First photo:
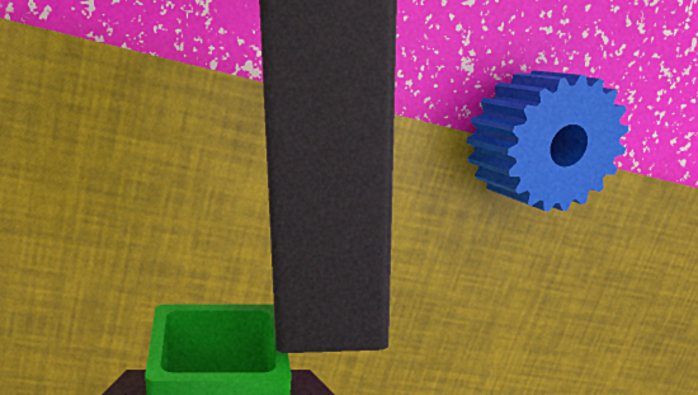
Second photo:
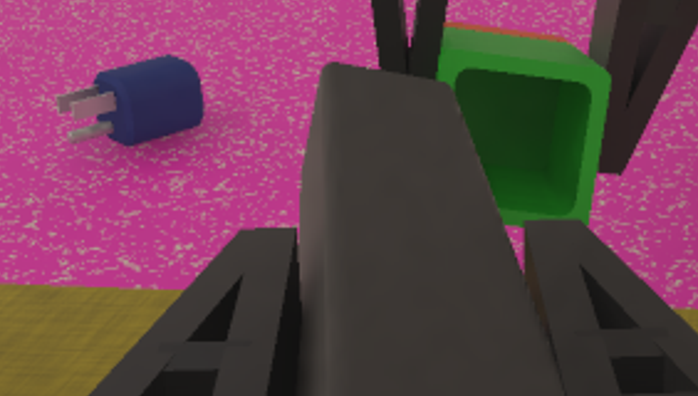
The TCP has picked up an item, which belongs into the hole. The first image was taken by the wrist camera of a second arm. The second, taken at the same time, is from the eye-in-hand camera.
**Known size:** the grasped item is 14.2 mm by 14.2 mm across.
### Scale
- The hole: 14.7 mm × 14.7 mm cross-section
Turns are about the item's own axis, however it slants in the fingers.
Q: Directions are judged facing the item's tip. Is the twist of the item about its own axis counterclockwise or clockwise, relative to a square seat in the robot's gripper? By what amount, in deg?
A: counterclockwise, 13°
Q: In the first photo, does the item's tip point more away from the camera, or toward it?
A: away
